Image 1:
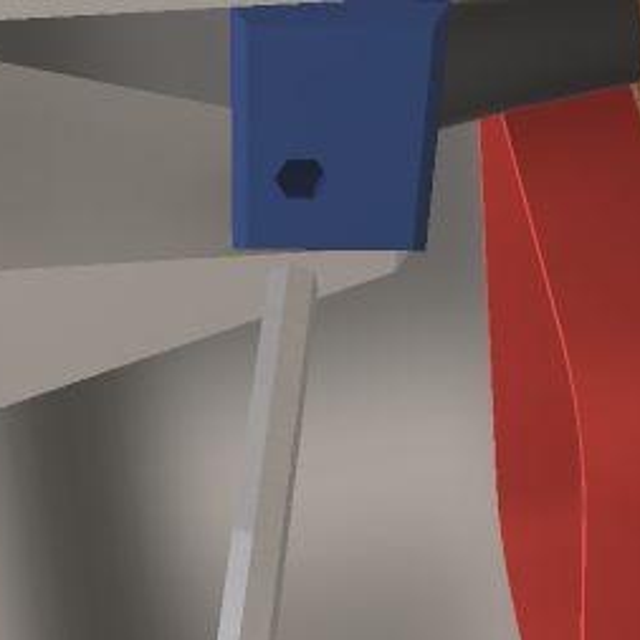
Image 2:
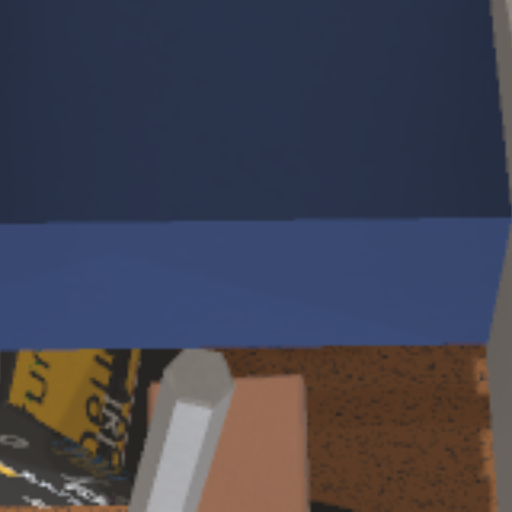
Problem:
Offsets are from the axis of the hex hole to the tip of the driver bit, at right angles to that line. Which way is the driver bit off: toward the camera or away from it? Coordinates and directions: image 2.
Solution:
Toward the camera, 0.7 mm.

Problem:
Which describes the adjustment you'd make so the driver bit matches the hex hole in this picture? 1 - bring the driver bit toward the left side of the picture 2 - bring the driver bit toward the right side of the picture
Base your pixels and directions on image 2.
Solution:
1

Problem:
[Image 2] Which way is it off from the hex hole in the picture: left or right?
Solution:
Right

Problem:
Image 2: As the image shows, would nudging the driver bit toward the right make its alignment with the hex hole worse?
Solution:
Yes

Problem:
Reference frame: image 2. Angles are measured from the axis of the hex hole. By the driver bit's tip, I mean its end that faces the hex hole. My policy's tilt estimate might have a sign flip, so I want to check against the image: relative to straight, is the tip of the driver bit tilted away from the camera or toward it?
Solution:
The tip is tilted away from the camera.

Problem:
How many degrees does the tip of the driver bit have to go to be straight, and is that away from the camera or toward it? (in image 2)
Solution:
4°, toward the camera

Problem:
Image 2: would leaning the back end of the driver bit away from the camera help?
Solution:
yes

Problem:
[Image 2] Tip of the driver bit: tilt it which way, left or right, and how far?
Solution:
10° to the left

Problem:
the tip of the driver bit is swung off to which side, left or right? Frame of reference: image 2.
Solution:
right

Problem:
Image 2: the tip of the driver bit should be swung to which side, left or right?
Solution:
left
